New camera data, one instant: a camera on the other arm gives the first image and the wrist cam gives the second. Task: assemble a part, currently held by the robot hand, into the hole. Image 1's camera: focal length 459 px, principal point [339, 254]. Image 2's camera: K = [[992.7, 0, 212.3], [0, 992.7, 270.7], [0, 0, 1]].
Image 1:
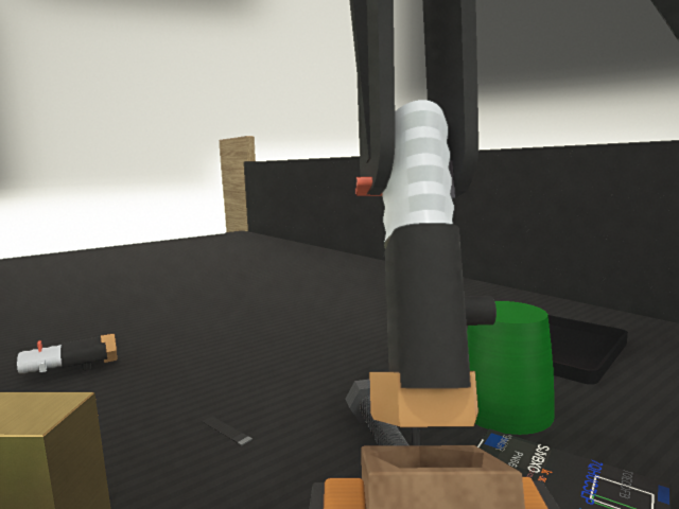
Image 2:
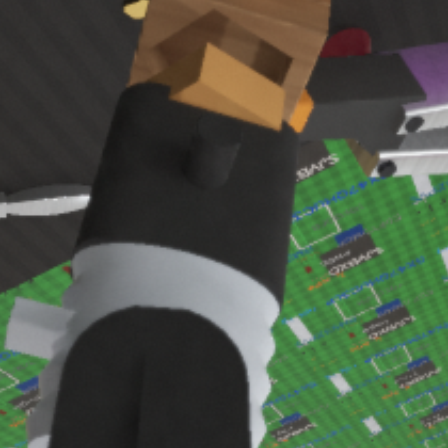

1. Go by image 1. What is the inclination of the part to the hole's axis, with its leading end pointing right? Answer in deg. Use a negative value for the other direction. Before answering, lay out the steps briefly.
Leading end at [428, 420]
50 mm back along its center line: [416, 211]
If it were straight, that would be at [417, 211]
The difference has a component of 0.7 px left
At about 4.02 px/mm, that's 0.7 / 4.02 = 0.2 mm
Its back end leans asin(0.2 / 50) = 0° that way
=> 0
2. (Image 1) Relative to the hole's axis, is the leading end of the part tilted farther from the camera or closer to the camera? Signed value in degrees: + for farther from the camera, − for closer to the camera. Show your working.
If it were straight, the part would be seen about 84° from end-on
It's seen about 84° from end-on
Its back end leans 84 - 84 = 0°
=> 0
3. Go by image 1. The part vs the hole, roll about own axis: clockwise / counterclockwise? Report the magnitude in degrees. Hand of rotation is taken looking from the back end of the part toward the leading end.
0°
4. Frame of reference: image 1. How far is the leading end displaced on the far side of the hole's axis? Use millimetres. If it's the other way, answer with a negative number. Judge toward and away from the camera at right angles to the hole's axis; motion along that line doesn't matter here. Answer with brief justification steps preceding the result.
Image 1: leading end at [428, 420], hole at [429, 456]
Image 2: leading end at [212, 103], hole at [218, 75]
Let g be the gap along the axis, d the offset away from image 1's camera, and s the offset to the right in image 1
s ≈ 0.0 mm
In image 1 it looks 7.5 mm out along the axis: 0.99 g + 0.17 d = 7.5
In image 2 it looks 0.0 mm across the axis (right is positive): -0.96 d + 0.28 s = 0.0
Solving: g = 7.6 mm, d = 0.0 mm
=> 0.0
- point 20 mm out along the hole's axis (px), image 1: [425, 364]
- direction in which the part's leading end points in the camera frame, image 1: [0.01, 0.97, -0.24]
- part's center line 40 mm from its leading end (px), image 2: [178, 278]
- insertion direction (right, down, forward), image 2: [0.13, -0.75, 0.65]
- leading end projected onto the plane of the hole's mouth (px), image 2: [218, 75]
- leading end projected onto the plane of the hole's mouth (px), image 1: [429, 456]
